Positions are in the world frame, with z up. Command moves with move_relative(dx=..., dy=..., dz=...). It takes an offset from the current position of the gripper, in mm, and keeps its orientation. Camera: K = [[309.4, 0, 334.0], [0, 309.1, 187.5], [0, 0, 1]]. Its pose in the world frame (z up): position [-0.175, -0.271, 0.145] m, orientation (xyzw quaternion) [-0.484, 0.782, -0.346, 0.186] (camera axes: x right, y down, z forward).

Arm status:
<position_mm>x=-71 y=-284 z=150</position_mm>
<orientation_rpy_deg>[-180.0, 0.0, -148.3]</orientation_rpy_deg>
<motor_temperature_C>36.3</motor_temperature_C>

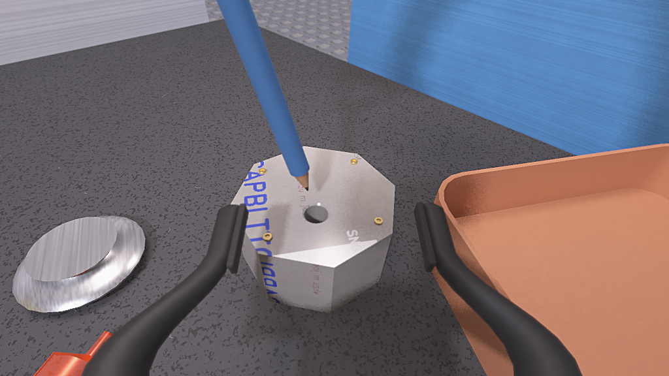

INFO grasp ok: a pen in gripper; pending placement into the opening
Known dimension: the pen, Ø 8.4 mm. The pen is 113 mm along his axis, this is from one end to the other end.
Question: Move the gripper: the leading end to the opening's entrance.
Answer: move_relative(dx=-4, dy=-2, dz=-12)
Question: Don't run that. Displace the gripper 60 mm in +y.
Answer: move_relative(dx=0, dy=60, dz=0)
